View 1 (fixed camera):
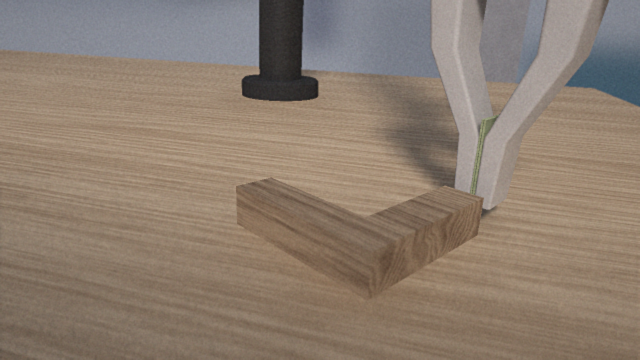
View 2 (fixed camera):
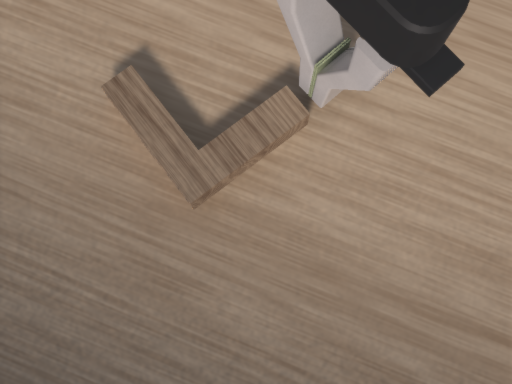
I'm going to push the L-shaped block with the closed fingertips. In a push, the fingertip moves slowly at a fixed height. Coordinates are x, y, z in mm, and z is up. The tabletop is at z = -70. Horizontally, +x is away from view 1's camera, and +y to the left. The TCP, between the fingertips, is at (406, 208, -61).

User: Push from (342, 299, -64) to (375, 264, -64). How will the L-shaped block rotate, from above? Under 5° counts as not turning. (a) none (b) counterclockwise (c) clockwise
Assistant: a
